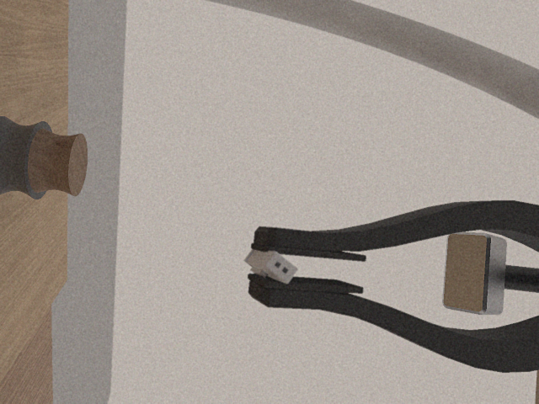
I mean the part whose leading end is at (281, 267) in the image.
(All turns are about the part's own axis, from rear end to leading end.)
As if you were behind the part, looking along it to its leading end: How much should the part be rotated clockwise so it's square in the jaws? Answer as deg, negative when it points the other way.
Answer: 32
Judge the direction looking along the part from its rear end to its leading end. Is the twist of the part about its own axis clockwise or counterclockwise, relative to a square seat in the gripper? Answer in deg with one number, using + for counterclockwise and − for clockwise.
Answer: 32
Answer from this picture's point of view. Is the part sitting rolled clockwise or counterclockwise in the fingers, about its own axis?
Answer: Clockwise
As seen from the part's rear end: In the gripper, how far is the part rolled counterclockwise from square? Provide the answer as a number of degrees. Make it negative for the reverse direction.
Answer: 32
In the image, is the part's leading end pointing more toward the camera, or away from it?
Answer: Toward
